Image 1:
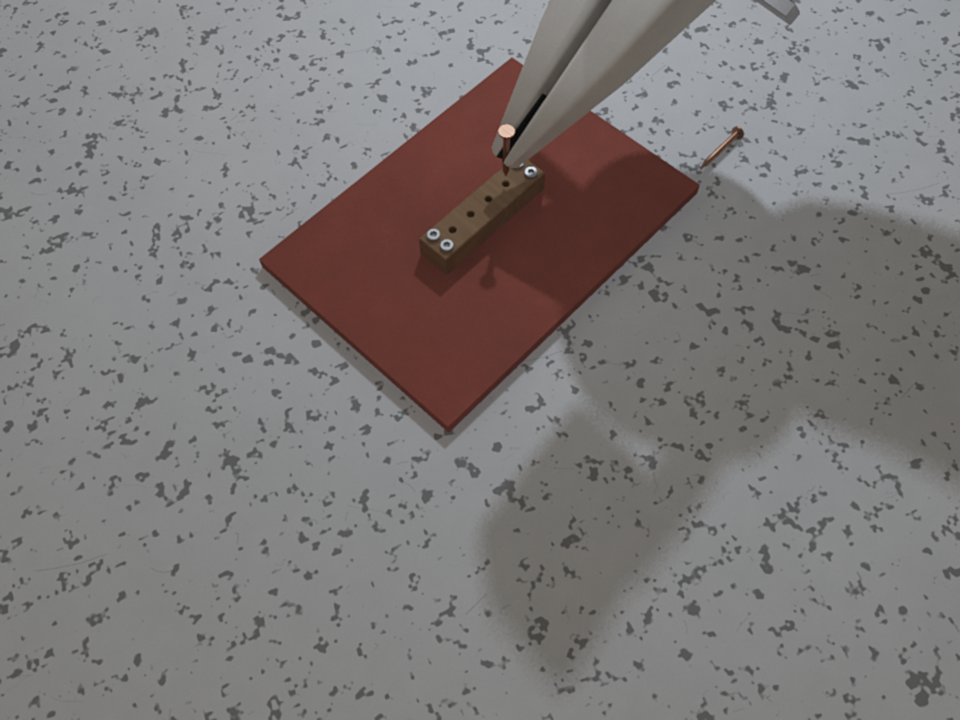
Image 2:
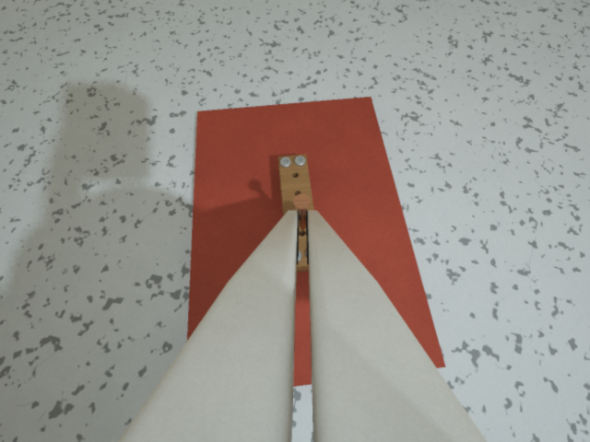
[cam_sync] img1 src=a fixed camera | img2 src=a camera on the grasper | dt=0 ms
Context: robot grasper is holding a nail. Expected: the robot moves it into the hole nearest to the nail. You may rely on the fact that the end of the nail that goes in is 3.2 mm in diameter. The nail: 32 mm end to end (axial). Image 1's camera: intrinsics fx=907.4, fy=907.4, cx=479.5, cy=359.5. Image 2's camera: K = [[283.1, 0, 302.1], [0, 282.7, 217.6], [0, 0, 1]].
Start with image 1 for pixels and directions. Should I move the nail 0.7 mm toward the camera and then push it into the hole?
Yes. It's already straight, so go ahead.
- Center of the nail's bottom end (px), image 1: (505, 176)
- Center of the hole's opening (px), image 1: (505, 183)
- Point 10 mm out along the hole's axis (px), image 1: (506, 170)
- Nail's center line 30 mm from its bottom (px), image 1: (506, 133)
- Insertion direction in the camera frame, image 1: [0.01, 0.46, 0.89]
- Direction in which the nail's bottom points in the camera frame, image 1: [0.02, 0.43, 0.90]
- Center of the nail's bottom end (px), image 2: (303, 230)
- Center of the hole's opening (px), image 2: (302, 232)
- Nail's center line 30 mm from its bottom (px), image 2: (301, 203)
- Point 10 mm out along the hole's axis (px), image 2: (302, 225)
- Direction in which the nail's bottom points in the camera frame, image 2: [0.02, 0.41, 0.91]
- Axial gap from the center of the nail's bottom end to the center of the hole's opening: 4.7 mm
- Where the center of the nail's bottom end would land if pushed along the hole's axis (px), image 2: (303, 233)
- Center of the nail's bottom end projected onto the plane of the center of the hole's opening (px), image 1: (505, 182)
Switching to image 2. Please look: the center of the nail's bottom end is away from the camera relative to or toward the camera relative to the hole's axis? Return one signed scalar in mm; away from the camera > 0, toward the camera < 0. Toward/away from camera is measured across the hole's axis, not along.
-0.4
